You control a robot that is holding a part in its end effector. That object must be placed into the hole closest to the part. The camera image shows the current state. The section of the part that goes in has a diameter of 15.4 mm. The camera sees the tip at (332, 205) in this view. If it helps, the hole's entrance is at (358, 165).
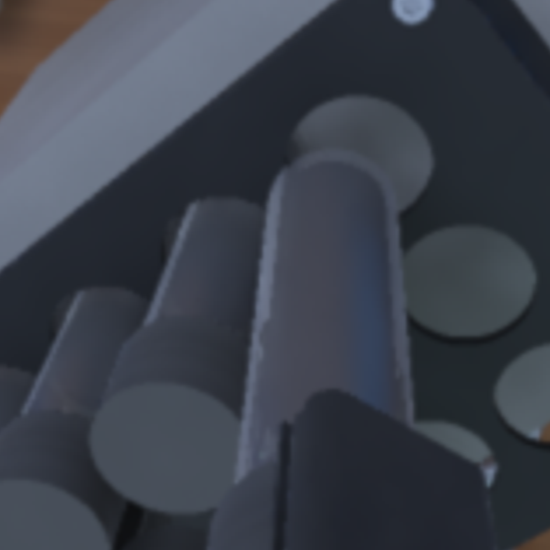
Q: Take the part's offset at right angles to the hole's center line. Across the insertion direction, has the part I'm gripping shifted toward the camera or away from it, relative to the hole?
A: It has shifted toward the camera.
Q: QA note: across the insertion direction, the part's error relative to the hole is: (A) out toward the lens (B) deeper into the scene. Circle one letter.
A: A
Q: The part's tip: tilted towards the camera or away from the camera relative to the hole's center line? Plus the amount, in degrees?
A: 3 deg away
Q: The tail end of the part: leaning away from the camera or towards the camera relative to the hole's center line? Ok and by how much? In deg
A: 3 deg towards
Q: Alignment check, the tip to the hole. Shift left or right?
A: Right
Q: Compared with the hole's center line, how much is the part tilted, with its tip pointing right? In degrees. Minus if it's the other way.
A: -4
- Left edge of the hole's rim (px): (286, 153)
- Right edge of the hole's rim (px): (431, 177)
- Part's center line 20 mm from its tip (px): (330, 283)
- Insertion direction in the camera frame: [0.14, -0.57, 0.81]
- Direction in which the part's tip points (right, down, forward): [0.06, -0.53, 0.85]
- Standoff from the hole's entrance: 14.9 mm
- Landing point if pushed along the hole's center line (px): (342, 152)
